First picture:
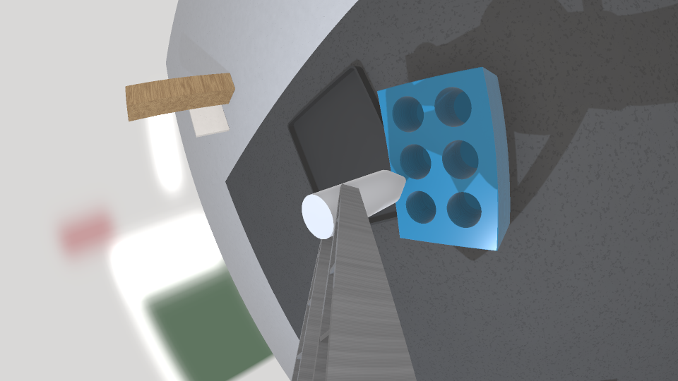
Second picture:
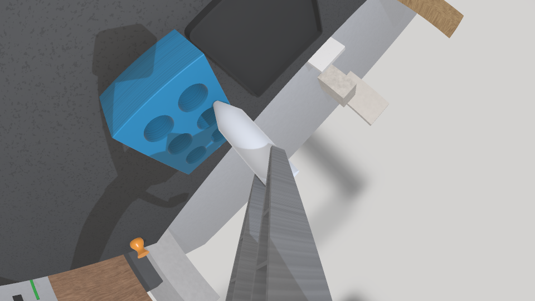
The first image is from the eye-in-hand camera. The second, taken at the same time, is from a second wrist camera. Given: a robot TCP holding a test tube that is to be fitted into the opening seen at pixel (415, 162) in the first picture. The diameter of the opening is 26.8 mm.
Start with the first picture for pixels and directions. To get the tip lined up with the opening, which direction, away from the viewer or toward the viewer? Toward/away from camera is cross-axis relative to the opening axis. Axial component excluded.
toward
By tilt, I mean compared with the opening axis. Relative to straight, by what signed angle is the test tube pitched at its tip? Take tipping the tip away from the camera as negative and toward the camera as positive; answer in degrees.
-1.6°
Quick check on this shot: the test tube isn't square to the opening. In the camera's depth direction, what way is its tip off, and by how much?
Away from the camera, 1.6°
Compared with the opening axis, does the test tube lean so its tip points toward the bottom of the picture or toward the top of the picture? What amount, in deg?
down, 0.7 deg
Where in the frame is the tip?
[402, 180]
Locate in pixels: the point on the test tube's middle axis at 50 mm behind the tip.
[362, 197]
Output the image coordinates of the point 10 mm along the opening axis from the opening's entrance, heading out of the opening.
[408, 164]
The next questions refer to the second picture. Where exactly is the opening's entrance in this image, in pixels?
[209, 118]
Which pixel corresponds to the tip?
[216, 103]
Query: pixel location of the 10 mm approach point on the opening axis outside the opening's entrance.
[215, 125]
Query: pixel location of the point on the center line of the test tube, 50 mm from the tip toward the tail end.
[252, 144]
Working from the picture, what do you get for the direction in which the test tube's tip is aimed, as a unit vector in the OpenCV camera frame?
[-0.65, -0.71, 0.27]
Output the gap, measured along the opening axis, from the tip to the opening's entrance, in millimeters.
1.8 mm
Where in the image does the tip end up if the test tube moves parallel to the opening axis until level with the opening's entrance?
[215, 102]
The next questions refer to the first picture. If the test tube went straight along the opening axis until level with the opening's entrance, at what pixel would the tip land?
[403, 179]
